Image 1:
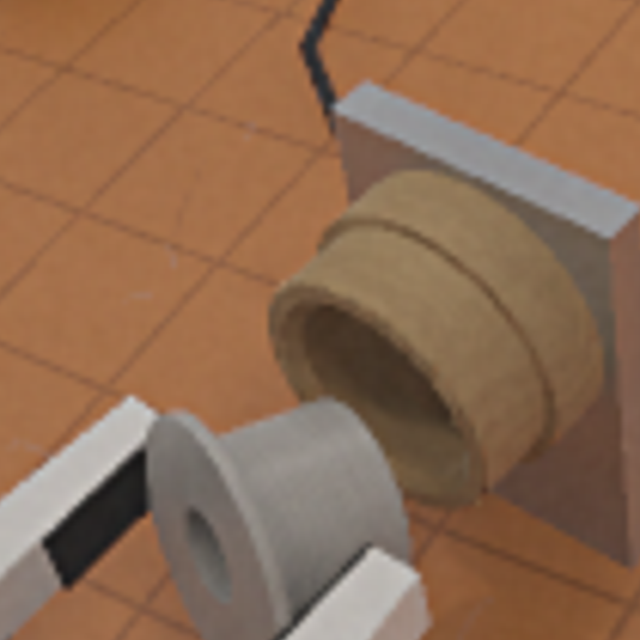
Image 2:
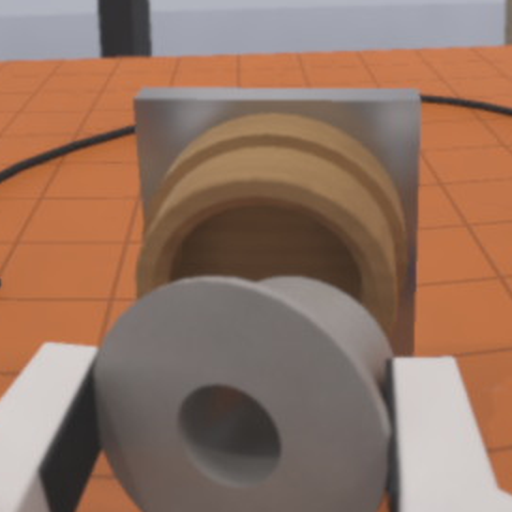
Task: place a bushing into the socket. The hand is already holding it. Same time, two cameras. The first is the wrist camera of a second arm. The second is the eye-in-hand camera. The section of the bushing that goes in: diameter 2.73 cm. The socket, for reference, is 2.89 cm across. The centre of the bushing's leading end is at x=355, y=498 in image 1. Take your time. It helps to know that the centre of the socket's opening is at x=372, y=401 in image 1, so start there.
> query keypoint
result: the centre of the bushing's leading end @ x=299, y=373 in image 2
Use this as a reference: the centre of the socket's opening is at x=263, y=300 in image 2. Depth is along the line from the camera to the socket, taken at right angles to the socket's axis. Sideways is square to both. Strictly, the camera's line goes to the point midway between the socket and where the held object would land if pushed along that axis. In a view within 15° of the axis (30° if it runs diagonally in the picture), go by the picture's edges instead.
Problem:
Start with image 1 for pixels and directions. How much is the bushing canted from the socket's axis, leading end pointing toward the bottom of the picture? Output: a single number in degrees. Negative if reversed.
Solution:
22

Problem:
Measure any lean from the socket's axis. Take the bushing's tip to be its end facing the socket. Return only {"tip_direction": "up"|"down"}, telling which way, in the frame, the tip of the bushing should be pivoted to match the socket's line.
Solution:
{"tip_direction": "up"}

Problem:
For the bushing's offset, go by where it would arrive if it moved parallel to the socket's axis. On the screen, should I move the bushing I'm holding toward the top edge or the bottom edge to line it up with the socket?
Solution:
top
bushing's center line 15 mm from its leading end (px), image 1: x=254, y=537
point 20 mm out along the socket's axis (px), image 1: x=271, y=500
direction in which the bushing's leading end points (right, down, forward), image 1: [0.76, -0.30, 0.58]
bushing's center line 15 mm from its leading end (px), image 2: x=252, y=414
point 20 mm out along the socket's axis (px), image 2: x=246, y=380
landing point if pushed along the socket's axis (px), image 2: x=304, y=329
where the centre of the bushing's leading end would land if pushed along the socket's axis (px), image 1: x=410, y=443
